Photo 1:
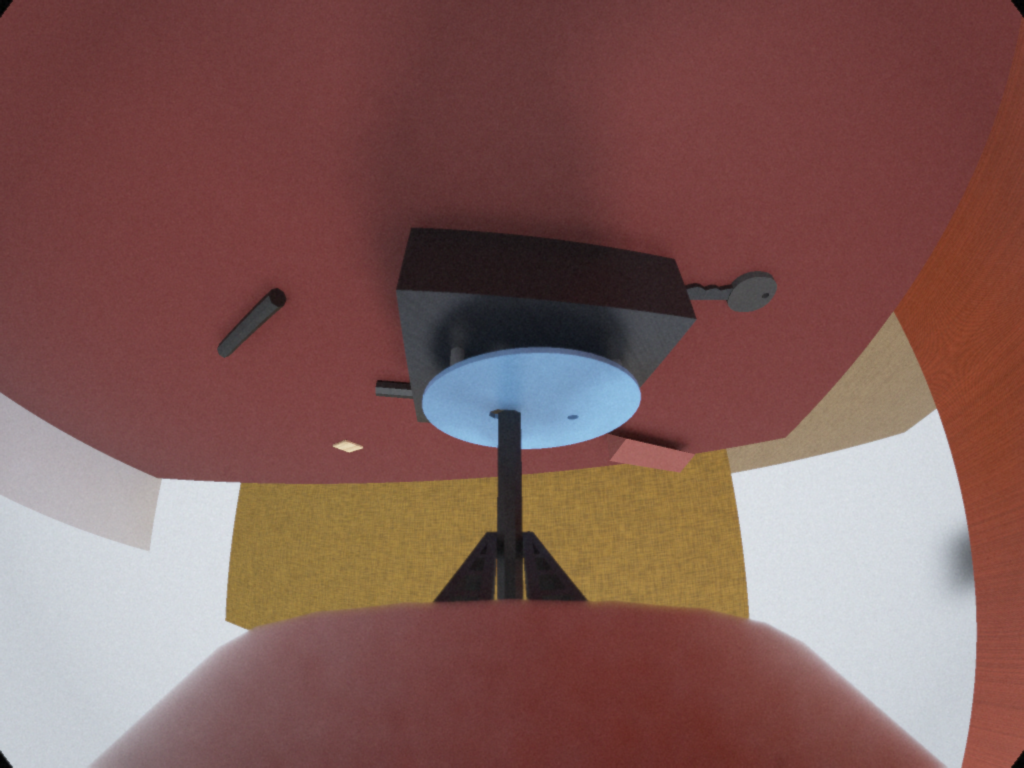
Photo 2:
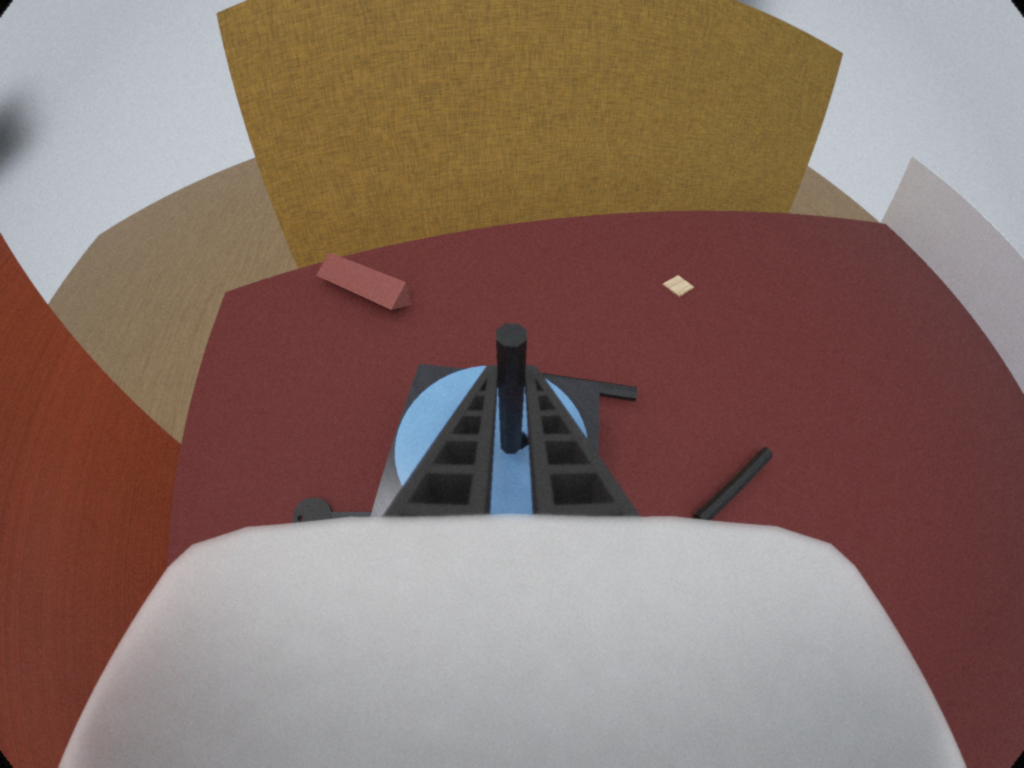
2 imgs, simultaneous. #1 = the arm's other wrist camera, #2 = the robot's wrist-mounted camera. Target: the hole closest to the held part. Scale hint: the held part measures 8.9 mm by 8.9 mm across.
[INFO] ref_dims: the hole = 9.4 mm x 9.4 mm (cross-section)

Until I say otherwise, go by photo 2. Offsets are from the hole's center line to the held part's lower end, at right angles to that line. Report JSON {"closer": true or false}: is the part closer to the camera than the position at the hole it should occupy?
{"closer": true}
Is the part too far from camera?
No
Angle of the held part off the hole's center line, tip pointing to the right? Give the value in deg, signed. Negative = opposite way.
-1
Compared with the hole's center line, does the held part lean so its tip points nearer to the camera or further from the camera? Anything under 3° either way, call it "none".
none
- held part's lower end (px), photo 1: (509, 414)
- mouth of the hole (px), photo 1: (500, 414)
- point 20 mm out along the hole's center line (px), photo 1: (501, 461)
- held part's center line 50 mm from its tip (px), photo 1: (509, 542)
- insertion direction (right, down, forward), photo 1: [-0.01, -0.88, 0.48]
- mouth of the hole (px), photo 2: (518, 440)
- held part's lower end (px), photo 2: (510, 444)
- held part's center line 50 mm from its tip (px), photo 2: (511, 378)
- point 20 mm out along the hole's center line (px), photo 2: (518, 416)
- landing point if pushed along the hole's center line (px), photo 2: (510, 446)
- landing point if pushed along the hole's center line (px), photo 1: (509, 410)
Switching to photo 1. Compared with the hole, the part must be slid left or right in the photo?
Left
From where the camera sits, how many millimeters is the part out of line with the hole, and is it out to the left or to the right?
3.4 mm, to the right
